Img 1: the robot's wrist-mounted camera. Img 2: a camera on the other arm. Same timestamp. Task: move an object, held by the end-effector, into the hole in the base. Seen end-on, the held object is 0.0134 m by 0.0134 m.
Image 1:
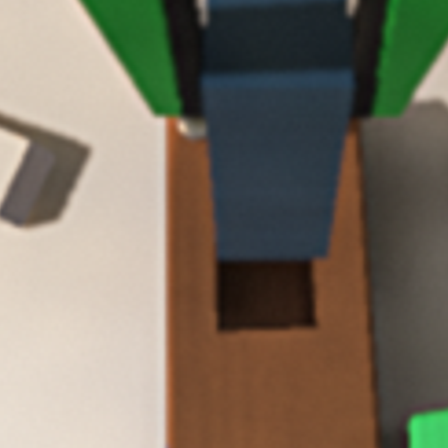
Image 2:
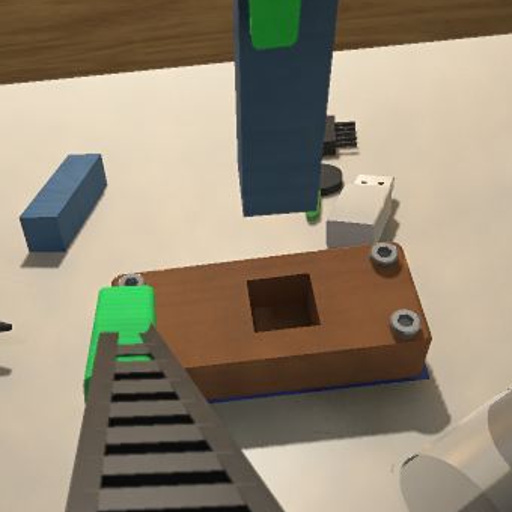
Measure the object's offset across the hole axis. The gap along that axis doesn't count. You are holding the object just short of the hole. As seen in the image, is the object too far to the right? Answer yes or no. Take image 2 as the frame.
No
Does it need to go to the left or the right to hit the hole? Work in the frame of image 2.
right
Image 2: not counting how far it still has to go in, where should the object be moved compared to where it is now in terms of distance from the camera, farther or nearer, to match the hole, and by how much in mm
farther, 1.3 mm
